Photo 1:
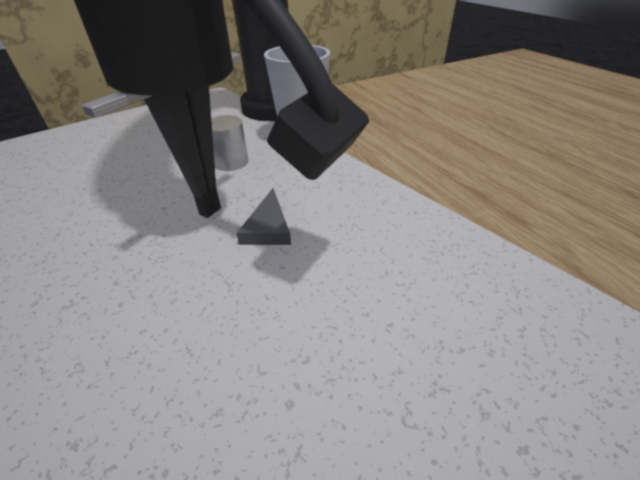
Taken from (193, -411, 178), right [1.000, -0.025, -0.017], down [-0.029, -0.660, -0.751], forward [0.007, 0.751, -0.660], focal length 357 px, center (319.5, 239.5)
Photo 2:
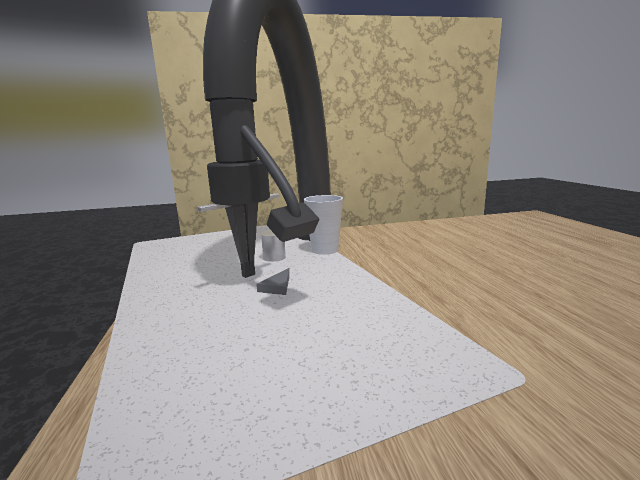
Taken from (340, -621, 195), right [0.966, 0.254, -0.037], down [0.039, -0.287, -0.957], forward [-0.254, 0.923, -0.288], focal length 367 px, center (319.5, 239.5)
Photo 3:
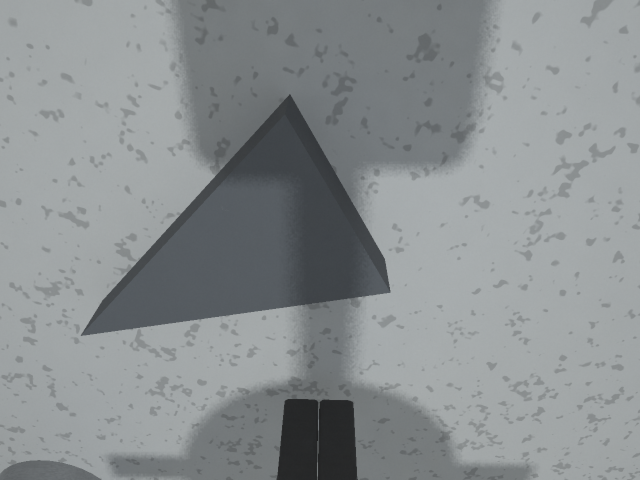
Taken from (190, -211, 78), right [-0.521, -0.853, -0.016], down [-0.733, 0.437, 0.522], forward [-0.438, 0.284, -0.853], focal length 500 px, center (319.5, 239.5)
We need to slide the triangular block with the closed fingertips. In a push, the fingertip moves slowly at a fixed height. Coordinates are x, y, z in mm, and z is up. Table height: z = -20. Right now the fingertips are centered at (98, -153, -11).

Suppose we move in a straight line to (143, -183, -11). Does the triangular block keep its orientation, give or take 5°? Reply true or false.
false

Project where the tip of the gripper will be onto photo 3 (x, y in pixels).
(328, 240)

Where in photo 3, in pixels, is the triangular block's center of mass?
(249, 241)

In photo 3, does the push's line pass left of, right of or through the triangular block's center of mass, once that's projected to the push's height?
Right of it

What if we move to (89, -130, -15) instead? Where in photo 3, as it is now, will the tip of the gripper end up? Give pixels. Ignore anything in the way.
(267, 447)

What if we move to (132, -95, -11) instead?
(66, 414)
